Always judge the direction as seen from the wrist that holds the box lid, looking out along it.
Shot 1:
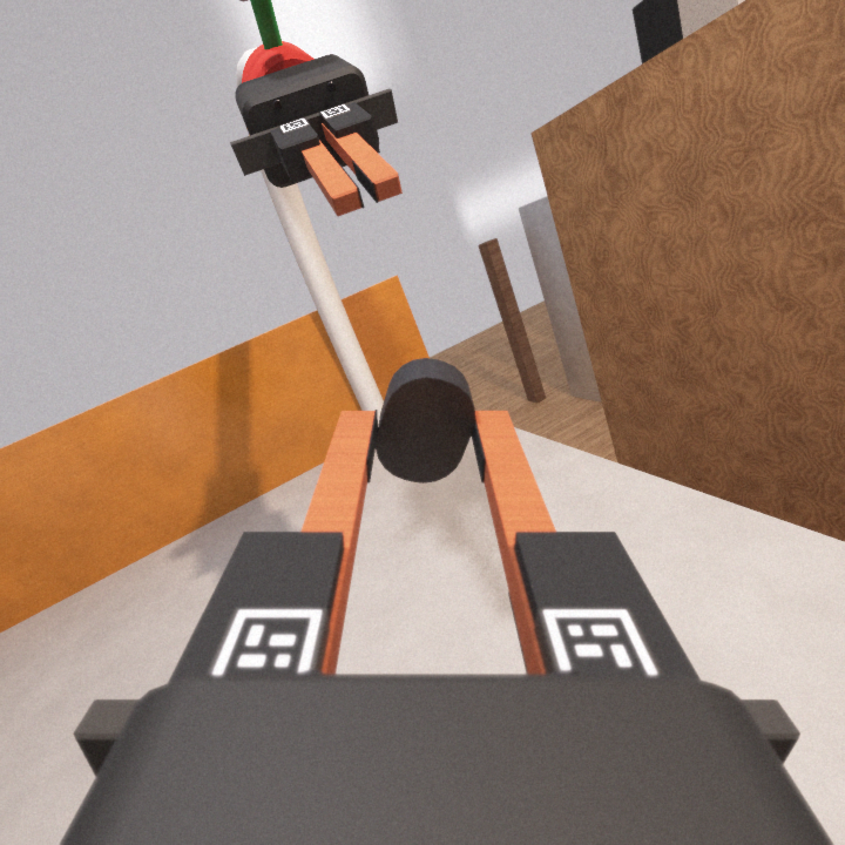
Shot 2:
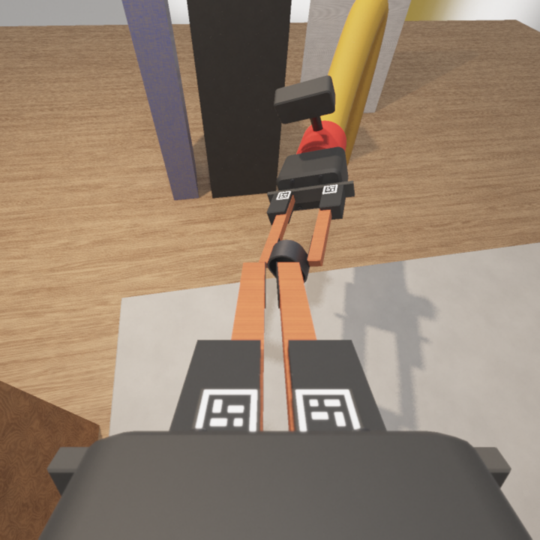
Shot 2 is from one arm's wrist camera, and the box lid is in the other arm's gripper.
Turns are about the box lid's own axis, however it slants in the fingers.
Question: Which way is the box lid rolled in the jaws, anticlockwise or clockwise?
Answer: clockwise

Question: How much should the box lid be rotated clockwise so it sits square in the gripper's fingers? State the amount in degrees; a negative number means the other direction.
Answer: -17.0
